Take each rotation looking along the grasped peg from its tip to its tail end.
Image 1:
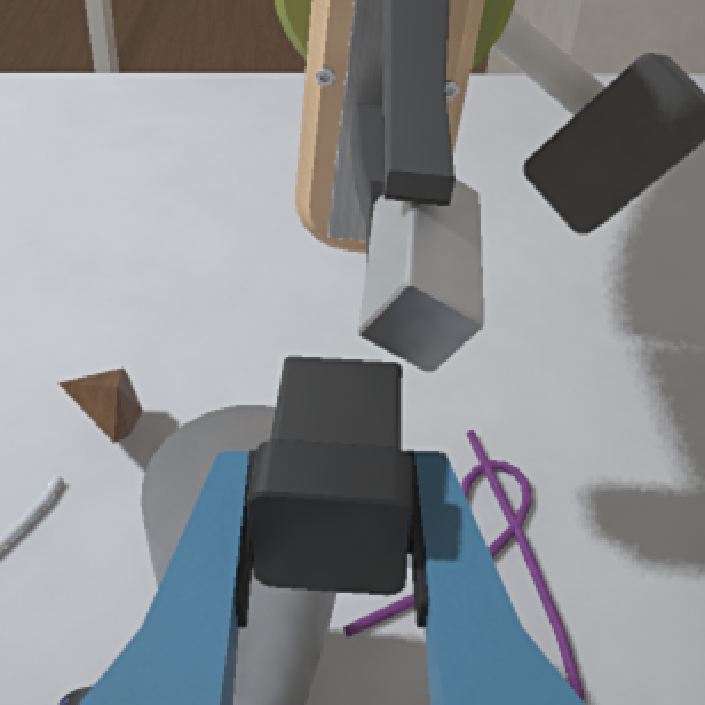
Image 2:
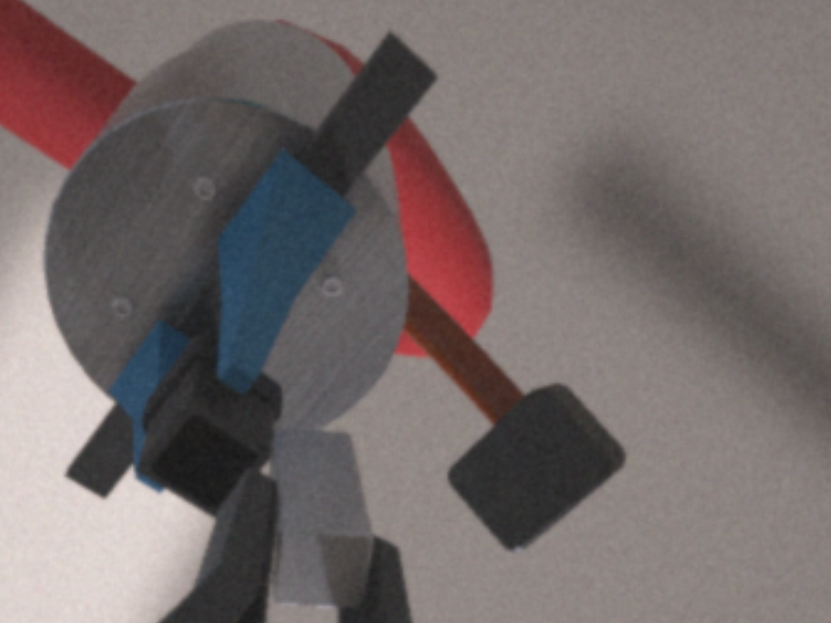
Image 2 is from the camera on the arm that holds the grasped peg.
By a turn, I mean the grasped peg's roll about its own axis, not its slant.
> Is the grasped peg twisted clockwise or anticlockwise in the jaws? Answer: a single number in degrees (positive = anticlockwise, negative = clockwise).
-27
